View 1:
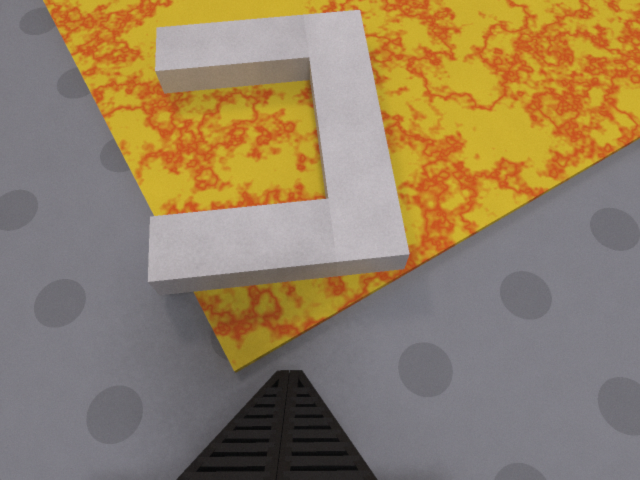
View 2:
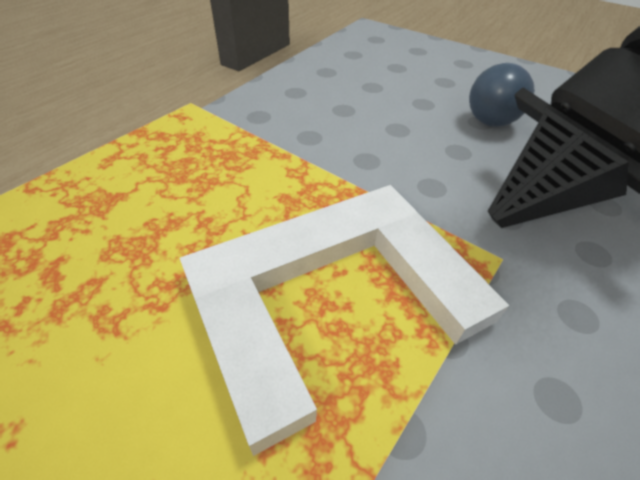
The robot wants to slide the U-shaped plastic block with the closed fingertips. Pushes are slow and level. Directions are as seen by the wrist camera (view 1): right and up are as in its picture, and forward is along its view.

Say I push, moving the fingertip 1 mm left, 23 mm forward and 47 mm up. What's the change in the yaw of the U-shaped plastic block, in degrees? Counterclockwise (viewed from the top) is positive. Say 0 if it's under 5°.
0

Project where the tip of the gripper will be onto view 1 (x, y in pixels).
[291, 225]

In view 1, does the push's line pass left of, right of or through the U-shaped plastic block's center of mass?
Through it

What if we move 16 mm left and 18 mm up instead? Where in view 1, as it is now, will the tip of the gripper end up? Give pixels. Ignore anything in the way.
[235, 323]

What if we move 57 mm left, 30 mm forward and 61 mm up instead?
[132, 186]
